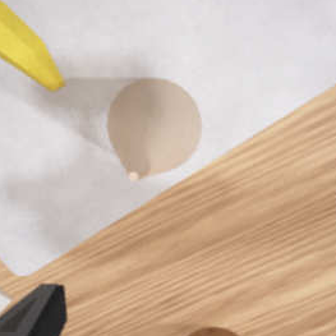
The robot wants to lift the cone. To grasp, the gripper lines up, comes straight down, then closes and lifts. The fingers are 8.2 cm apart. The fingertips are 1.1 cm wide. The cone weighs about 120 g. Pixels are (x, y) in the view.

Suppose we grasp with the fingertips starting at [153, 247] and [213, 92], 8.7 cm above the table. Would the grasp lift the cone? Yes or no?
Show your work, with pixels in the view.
Way in: clear.
Between the pads: nothing. They close 0.7 cm to the side of it.
Answer: No
